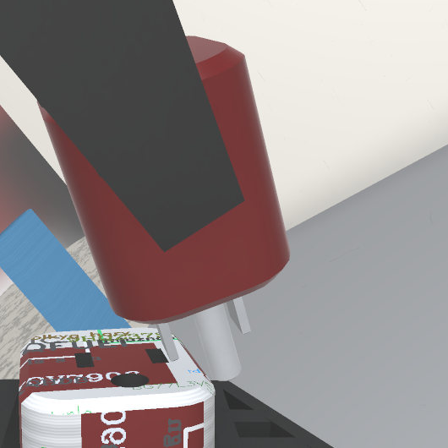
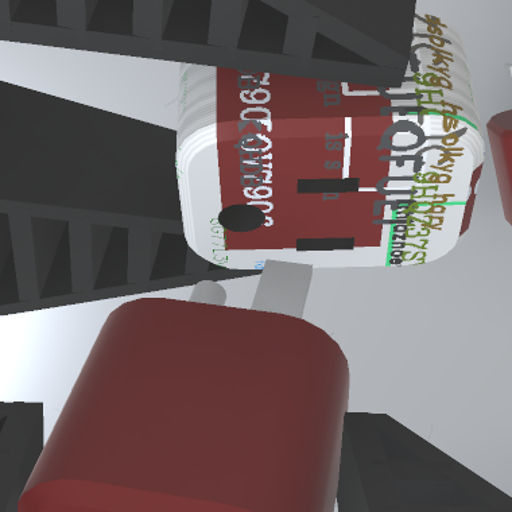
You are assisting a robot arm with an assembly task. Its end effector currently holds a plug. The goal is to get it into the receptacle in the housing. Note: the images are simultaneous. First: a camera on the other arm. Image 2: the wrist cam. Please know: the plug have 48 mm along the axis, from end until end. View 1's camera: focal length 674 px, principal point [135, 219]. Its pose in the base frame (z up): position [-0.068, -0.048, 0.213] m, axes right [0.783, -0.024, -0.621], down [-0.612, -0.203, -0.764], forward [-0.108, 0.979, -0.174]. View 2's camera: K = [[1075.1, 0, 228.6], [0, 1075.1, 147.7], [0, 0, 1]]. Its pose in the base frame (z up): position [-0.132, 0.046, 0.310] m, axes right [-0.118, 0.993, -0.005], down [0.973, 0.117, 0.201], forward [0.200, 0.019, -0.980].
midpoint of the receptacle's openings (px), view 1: [124, 367]
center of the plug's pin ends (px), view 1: [215, 354]
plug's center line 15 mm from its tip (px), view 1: [191, 274]
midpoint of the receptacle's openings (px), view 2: [287, 217]
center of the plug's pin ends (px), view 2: [252, 297]
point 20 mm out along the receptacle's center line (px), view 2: [293, 354]
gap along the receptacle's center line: 3.1 mm
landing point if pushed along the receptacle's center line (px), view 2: [251, 278]
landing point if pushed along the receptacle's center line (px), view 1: [215, 372]
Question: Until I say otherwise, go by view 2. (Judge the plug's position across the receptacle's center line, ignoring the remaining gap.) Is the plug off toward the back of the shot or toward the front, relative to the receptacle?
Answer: Toward the back
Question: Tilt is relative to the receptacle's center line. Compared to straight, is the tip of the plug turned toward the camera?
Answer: No
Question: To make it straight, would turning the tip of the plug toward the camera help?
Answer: Yes
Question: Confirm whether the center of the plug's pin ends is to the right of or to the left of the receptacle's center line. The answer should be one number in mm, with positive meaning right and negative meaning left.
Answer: -5.0
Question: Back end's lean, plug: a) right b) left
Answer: b
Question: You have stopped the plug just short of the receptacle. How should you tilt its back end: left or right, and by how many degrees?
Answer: Right, 12°
